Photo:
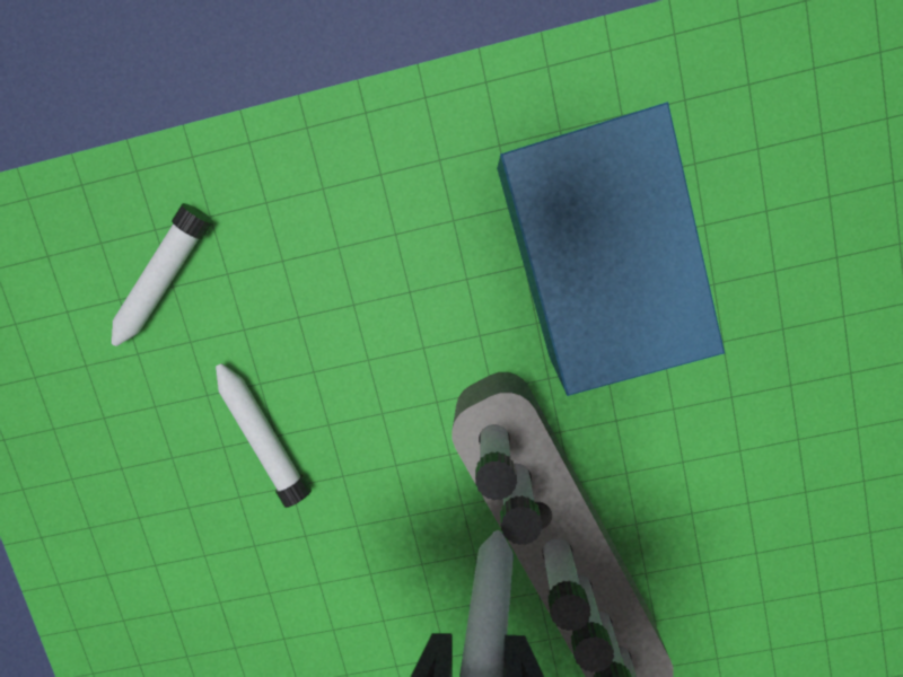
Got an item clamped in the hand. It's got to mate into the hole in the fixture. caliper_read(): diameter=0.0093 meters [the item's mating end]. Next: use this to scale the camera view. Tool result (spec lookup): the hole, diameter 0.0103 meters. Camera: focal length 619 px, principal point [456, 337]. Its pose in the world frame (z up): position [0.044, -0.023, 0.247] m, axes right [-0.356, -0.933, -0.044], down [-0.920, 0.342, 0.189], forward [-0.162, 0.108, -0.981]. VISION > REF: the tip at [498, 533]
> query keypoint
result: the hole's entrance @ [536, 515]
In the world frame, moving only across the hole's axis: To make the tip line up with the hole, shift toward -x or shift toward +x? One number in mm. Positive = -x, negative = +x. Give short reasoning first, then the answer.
Move to the right ≈ 12.3 mm, along [-0.24, -0.97, 0.00]
Move further from the camera ≈ 12.6 mm, along [-0.97, 0.24, 0.00]
x: 12.3 × -0.24 + 12.6 × -0.97 = -15.2 mm
Answer: 15.2
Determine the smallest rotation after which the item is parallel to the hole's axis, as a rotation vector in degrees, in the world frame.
[9, 8, 0]
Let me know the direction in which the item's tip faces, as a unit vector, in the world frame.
[0.14, -0.16, -0.98]
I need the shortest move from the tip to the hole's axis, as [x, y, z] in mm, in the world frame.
[-15.2, -8.9, 0.0]
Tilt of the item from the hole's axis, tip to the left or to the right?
Right
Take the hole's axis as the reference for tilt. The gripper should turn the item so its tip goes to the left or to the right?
So the tip goes to the left.
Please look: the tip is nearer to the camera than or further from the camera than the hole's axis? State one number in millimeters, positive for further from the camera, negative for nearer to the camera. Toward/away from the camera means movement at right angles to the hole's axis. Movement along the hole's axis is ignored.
-12.6
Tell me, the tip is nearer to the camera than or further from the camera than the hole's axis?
Nearer
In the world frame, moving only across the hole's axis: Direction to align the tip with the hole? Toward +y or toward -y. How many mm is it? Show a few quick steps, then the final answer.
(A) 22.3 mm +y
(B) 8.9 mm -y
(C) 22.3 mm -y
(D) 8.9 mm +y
Move to the right ≈ 12.3 mm, along [-0.24, -0.97, 0.00]
Move further from the camera ≈ 12.6 mm, along [-0.97, 0.24, 0.00]
y: 12.3 × -0.97 + 12.6 × 0.24 = -8.9 mm
Answer: B
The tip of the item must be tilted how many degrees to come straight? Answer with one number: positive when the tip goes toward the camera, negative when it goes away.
-10°
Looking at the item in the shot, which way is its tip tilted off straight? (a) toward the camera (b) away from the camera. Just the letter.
a
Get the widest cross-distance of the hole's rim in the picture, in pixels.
31 px
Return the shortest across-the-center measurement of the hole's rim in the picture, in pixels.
28 px
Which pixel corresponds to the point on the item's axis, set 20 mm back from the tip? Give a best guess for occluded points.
[491, 586]
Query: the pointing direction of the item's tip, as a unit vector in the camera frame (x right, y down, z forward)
[0.14, -0.37, 0.92]
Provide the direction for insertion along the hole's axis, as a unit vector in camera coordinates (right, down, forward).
[0.04, -0.19, 0.98]
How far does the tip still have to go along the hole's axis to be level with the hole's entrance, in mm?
32.8 mm
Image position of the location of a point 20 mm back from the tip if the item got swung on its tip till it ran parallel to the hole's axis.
[499, 574]
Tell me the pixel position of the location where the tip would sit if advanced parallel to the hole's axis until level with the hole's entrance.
[495, 484]
